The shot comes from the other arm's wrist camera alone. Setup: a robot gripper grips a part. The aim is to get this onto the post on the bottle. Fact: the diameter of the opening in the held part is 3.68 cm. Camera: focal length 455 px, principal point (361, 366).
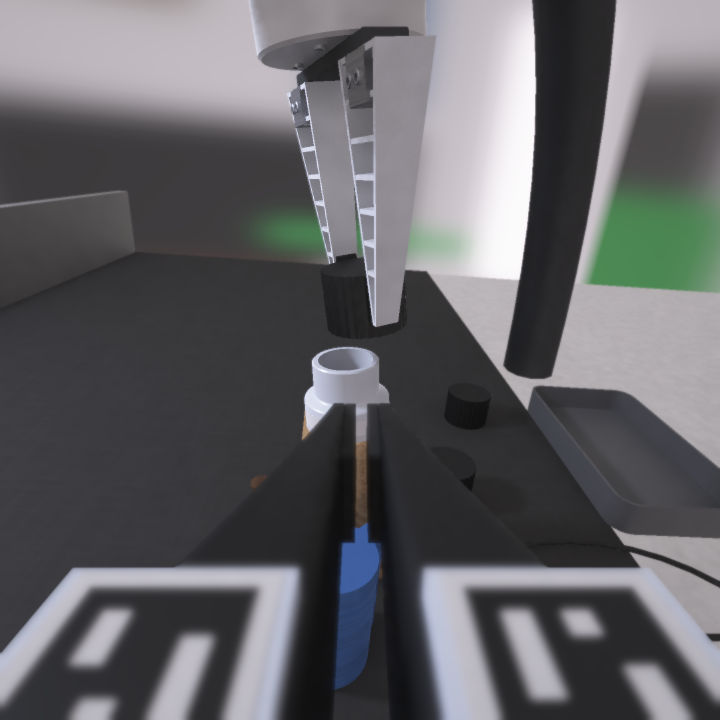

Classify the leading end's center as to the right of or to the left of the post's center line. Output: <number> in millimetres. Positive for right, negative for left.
12.2

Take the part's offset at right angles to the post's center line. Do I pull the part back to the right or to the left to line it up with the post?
left

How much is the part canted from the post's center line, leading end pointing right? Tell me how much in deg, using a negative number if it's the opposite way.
4

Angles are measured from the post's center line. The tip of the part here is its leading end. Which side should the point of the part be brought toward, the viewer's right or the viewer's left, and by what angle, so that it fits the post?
The viewer's left, 4°

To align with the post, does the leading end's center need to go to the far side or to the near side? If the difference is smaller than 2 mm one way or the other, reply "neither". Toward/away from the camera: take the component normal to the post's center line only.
near side
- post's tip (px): (345, 359)
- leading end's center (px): (367, 324)
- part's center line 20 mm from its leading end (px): (364, 287)
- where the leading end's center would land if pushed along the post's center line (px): (367, 355)
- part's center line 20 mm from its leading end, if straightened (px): (366, 287)
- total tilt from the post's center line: 4 deg
